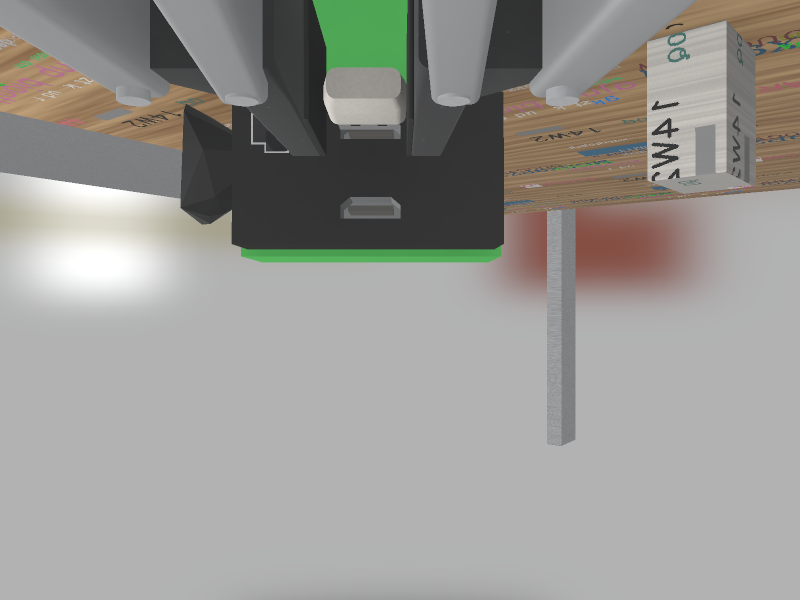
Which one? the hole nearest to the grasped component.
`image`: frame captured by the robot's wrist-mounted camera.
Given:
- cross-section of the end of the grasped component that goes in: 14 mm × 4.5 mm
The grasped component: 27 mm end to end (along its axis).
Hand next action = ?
It's lined up and straight, so slide it straight in.
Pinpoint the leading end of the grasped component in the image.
(369, 120)
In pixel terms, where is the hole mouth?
(370, 128)
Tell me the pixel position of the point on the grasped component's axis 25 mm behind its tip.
(363, 85)
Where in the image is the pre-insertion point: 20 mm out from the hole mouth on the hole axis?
(365, 103)
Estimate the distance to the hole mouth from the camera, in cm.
16.6 cm
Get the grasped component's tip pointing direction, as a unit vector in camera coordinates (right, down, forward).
[0.00, 0.00, 1.00]
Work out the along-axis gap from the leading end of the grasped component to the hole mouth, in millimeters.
6 mm
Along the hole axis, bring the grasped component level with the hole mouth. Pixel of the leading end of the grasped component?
(371, 127)
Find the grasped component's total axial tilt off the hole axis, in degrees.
0°
